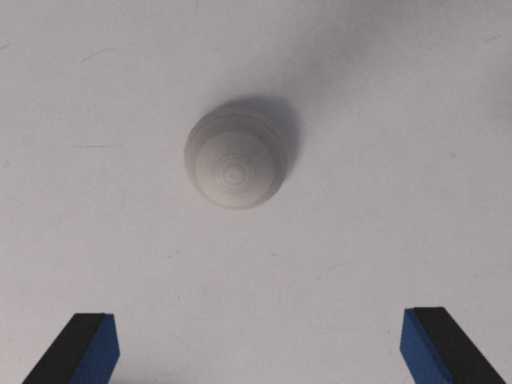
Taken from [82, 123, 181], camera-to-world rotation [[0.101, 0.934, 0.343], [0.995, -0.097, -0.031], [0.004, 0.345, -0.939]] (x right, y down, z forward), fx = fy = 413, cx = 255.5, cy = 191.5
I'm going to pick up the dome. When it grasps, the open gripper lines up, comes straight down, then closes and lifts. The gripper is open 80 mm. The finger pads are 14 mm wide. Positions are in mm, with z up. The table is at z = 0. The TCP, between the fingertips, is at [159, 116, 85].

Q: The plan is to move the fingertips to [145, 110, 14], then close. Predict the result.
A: It slips out of the fingers as they lift.

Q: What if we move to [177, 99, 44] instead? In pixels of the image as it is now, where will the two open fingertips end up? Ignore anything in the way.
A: [116, 305] and [321, 301]

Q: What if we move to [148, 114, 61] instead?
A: [124, 256] and [368, 252]

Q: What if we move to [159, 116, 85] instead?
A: [117, 333] and [400, 328]

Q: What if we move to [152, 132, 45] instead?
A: [189, 242] and [408, 238]

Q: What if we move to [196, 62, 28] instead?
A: [55, 326] and [235, 323]
